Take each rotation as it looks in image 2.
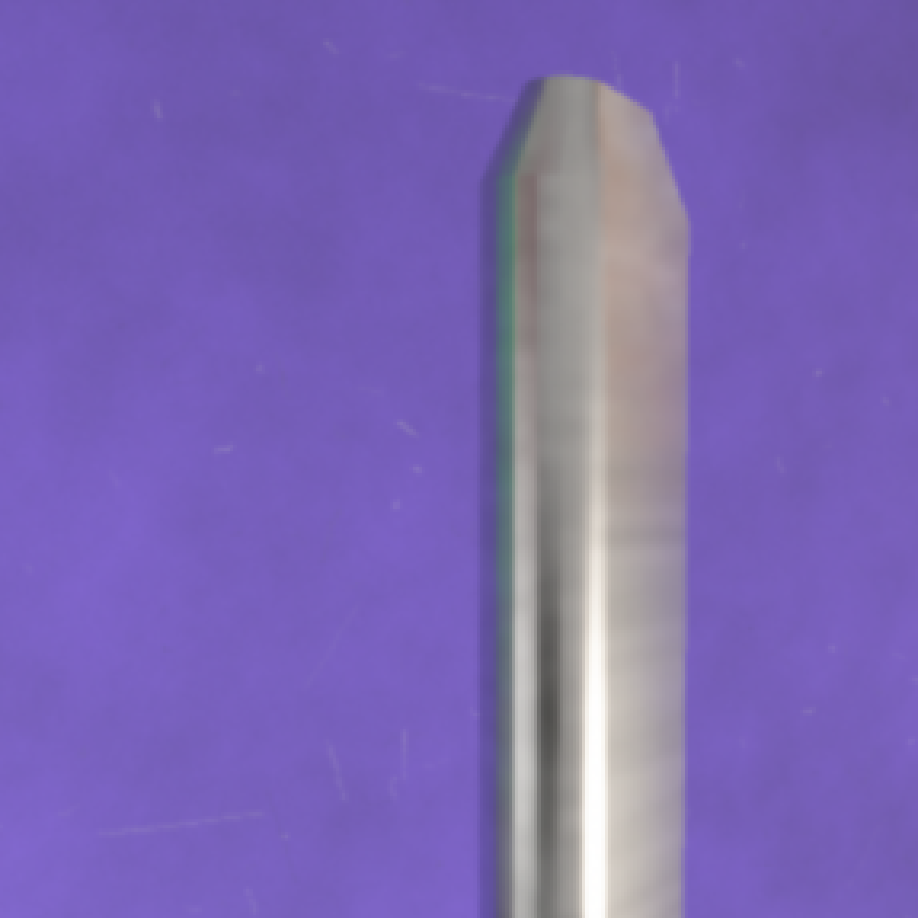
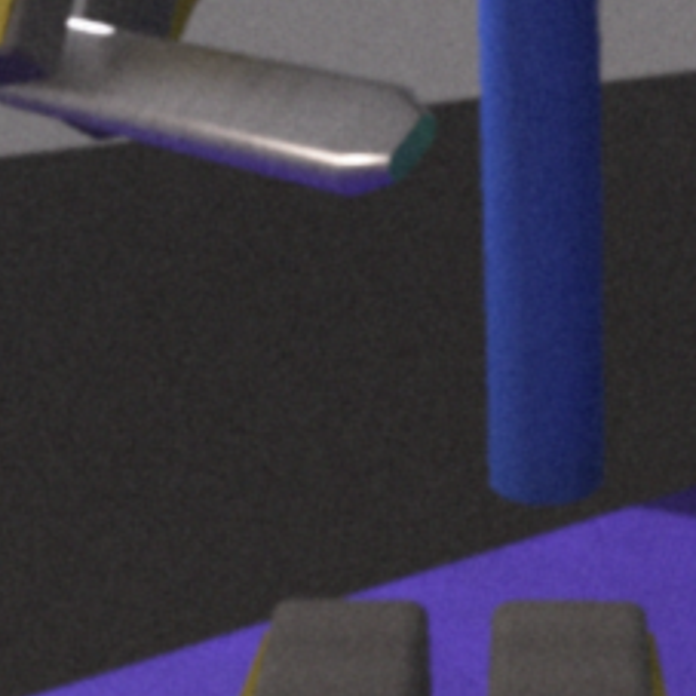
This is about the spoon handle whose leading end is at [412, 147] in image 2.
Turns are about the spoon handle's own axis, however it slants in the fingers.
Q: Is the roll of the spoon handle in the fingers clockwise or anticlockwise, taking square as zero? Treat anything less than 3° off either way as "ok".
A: clockwise
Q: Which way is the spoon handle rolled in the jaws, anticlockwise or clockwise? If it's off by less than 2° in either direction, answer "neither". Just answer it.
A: clockwise
